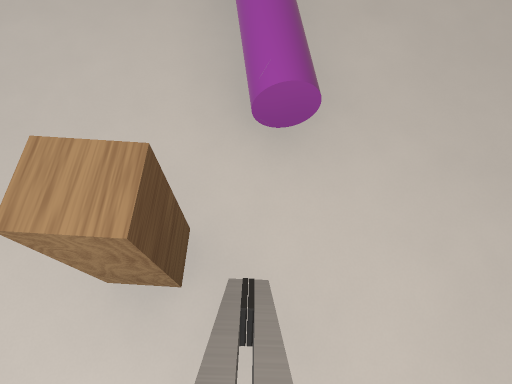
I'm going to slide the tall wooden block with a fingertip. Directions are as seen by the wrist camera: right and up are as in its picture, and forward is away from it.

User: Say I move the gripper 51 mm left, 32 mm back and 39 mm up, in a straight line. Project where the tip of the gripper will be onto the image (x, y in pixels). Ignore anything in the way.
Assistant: [48, 183]

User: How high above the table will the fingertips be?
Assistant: 53 mm

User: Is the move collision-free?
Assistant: No.
